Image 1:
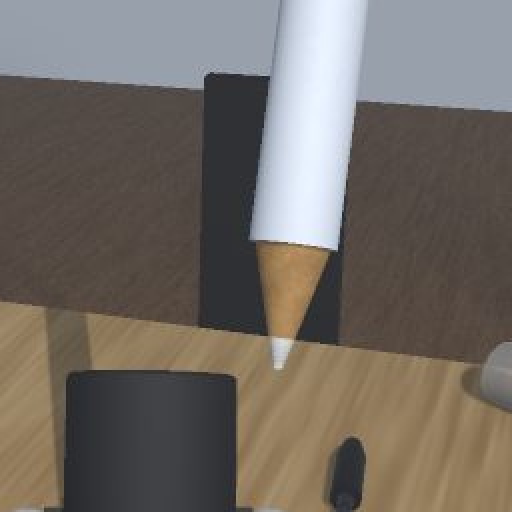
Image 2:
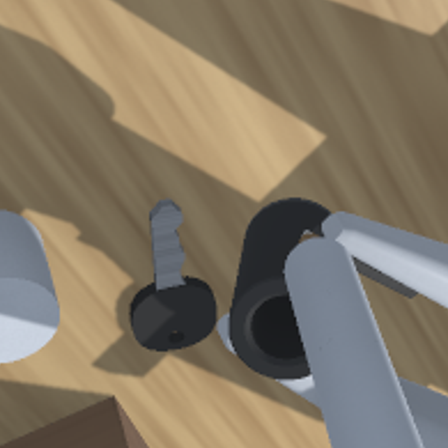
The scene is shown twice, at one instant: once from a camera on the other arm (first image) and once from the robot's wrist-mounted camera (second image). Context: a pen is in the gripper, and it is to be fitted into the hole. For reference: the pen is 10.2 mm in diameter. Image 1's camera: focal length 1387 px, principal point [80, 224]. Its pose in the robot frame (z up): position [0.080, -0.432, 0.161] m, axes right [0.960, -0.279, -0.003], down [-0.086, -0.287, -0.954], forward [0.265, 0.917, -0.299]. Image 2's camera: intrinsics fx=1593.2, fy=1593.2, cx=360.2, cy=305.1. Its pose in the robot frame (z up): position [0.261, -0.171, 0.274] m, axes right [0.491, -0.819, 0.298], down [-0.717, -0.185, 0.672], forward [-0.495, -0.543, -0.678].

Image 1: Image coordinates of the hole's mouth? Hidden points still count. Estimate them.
[151, 374]
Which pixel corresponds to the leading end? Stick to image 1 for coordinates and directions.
[277, 368]
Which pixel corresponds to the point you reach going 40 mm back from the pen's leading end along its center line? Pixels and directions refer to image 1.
[320, 28]
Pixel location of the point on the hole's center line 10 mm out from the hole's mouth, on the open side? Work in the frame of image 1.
[153, 283]
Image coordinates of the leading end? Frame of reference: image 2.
[306, 233]
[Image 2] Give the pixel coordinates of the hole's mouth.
[285, 330]
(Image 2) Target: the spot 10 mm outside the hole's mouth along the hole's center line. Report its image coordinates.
[282, 357]
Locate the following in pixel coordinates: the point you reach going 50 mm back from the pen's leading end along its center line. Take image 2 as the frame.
[354, 379]
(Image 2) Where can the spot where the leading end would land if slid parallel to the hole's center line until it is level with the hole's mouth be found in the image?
[307, 229]
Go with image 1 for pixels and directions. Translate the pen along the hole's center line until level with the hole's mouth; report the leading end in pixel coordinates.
[277, 381]
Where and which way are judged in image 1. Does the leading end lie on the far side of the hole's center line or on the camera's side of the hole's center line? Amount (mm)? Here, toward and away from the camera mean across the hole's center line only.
far side, 11 mm
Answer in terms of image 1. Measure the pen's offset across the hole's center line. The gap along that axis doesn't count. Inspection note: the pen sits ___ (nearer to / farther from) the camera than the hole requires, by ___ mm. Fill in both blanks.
Farther from, 11 mm
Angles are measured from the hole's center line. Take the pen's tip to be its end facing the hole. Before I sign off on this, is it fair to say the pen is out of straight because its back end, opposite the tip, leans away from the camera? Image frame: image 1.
No
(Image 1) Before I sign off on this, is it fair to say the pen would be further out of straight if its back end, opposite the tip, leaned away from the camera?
No
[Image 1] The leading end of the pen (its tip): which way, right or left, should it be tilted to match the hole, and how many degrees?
Right, 7°
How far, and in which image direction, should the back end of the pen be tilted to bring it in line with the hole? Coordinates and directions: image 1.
7° to the left
